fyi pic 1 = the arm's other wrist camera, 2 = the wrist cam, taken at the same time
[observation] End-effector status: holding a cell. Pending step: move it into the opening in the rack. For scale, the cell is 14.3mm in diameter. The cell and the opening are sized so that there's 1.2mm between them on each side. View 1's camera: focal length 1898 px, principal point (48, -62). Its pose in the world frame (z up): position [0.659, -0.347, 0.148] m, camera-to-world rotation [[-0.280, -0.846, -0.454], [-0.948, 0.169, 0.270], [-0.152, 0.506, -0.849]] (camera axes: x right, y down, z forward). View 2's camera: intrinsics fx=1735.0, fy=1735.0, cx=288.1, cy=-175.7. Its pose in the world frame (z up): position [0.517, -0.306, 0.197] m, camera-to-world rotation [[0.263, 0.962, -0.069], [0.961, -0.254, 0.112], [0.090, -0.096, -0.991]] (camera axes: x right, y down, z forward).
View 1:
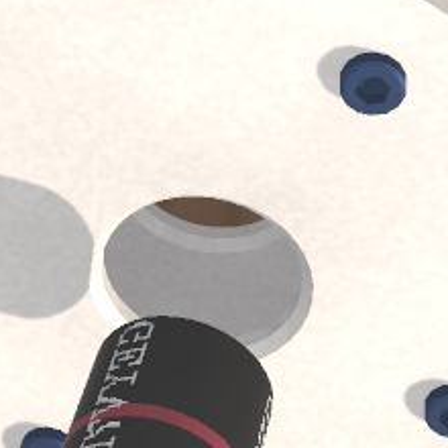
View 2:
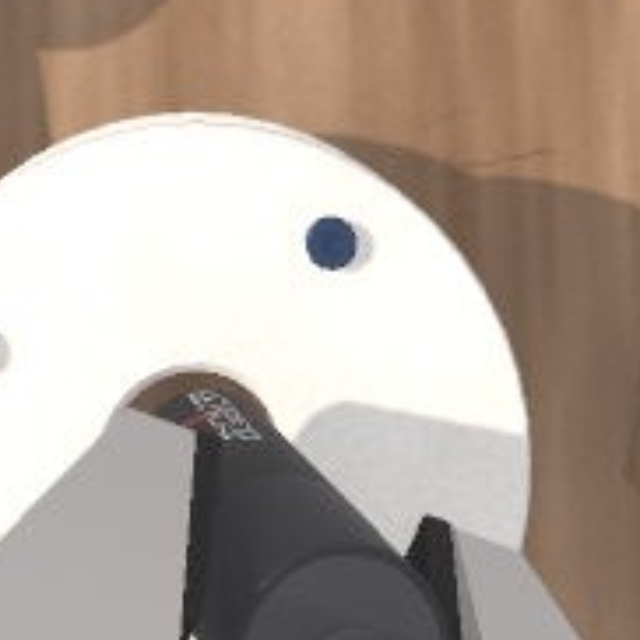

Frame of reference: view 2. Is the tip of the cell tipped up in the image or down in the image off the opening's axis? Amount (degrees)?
1.6° down

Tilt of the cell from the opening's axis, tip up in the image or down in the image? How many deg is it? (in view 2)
1.6° down

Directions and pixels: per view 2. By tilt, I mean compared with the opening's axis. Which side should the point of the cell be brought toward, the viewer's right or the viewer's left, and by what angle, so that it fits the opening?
The viewer's right, 7.5°

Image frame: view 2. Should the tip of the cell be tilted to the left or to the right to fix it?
The tip should be tilted to the right.

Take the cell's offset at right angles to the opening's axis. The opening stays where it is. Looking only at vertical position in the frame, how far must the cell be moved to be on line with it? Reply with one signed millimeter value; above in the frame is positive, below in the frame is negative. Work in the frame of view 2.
-1.8 mm

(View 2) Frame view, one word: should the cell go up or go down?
down

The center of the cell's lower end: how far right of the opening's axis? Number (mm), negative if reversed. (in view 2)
+0.4

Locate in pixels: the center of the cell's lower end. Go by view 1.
(184, 381)

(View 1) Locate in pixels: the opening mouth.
(199, 283)

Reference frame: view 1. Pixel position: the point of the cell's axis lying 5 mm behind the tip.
(169, 427)

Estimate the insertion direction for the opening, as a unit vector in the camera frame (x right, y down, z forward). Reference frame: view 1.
[0.15, -0.51, 0.85]

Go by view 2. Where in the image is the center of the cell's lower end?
(202, 471)

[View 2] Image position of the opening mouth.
(194, 463)

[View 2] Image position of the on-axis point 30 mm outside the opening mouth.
(208, 567)

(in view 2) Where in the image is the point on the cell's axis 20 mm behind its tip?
(246, 532)

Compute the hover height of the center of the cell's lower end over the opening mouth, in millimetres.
9.6

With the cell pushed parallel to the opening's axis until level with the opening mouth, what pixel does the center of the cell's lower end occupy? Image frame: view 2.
(198, 443)

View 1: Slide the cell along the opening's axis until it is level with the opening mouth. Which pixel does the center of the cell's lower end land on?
(194, 300)

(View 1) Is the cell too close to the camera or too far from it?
Too far

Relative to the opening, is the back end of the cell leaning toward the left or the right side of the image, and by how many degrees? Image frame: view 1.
Toward the left side, 7.4 degrees

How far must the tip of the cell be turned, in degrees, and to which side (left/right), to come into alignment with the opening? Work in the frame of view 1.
7.4 degrees, left
